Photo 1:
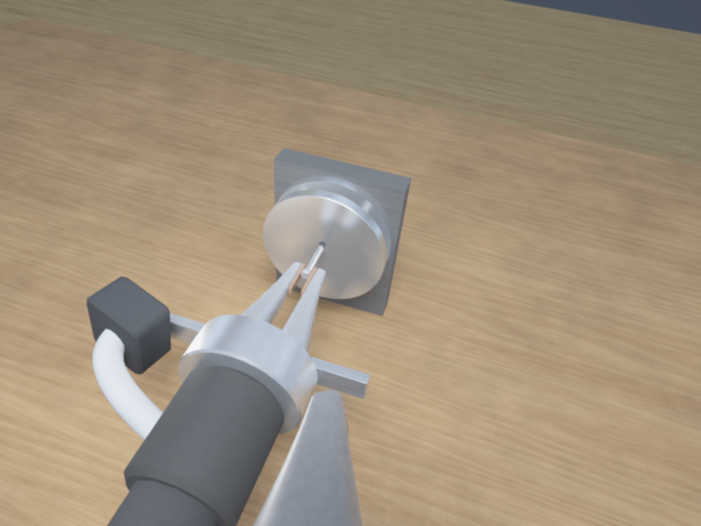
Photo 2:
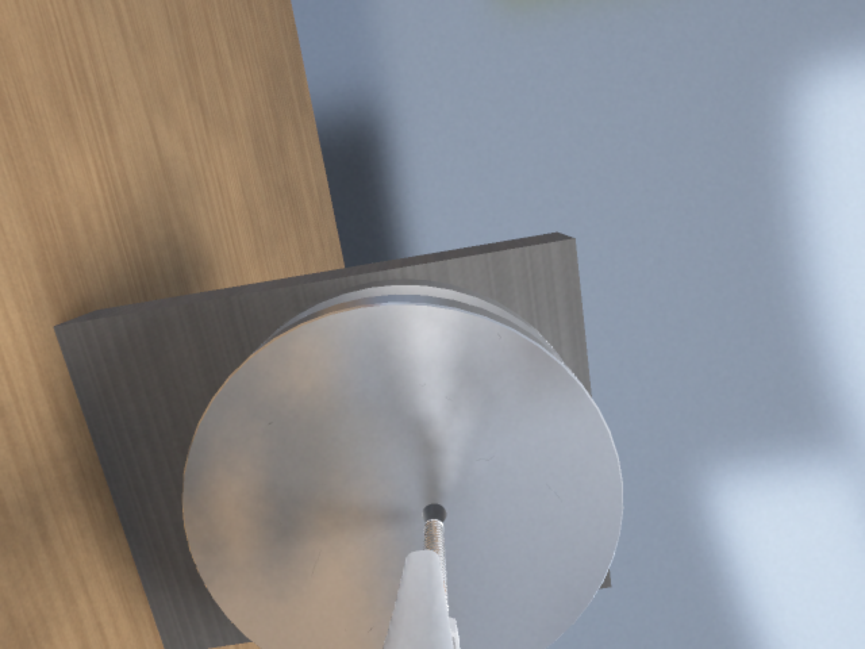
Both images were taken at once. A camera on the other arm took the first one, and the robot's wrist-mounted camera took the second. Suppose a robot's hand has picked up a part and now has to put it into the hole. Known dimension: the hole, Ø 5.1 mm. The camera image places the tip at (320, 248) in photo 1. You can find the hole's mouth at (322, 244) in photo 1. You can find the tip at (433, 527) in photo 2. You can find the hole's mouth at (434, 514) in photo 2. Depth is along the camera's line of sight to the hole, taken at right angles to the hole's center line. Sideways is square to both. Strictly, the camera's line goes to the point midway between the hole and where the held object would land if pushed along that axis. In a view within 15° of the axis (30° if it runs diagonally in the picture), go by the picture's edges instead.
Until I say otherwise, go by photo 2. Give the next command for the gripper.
It's lined up and straight, so slide it straight in.
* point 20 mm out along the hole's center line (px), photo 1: (312, 262)
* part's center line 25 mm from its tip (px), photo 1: (307, 271)
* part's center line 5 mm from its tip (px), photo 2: (434, 543)
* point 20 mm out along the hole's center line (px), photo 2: (436, 582)
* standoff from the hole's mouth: 4 mm
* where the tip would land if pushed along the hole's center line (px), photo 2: (433, 516)
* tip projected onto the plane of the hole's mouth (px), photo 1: (322, 244)
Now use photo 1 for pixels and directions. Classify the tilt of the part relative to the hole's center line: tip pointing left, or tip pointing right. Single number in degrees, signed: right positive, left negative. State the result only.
0
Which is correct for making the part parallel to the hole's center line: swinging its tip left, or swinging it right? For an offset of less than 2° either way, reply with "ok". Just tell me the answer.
ok
